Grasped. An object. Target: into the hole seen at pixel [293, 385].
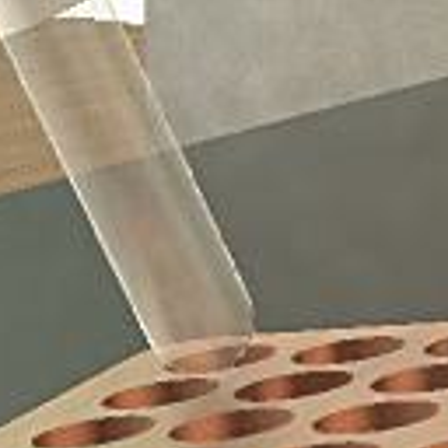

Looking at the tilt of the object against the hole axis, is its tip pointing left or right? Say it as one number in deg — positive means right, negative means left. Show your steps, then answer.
Tip at (222, 368)
50 mm back along its center line: (62, 33)
If it were straight, that would be at (159, 3)
The difference has a component of 100.9 px left
At about 7.53 px/mm, that's 100.9 / 7.53 = 13.4 mm
Its rear end leans asin(13.4 / 50) = 16° that way, so its tip points right
=> 16
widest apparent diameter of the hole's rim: 123 px
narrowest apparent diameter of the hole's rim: 25 px
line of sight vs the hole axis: 78°
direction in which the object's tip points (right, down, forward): [0.39, 0.84, 0.38]
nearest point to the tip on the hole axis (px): (290, 369)
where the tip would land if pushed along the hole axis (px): (225, 383)
